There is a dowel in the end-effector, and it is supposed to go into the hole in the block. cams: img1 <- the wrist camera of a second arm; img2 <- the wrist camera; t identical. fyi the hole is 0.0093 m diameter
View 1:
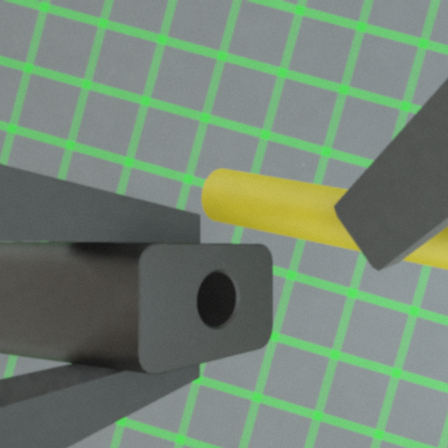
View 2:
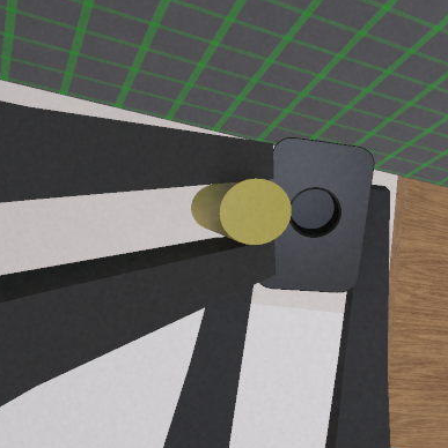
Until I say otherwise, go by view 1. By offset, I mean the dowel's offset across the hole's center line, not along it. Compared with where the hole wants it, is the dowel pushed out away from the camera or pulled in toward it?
Pulled in
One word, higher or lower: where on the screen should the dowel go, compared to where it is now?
lower
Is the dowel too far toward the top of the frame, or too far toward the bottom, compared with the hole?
Too far toward the top
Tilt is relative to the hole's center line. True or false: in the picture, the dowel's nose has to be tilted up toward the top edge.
False
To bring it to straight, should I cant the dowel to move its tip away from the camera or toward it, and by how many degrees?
Tip away from the camera, 4°
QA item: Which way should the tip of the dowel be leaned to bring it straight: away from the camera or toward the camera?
The tip should be leaned 4° away from the camera.
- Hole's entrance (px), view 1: (219, 299)
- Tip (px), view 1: (220, 195)
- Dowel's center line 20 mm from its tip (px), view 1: (324, 214)
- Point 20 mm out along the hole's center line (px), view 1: (319, 305)
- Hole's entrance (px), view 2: (315, 212)
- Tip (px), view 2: (217, 207)
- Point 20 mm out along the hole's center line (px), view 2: (319, 219)
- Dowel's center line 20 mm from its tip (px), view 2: (231, 208)
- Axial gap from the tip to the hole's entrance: 0.0010 m
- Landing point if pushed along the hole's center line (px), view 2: (218, 206)
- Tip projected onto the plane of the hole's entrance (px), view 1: (216, 195)
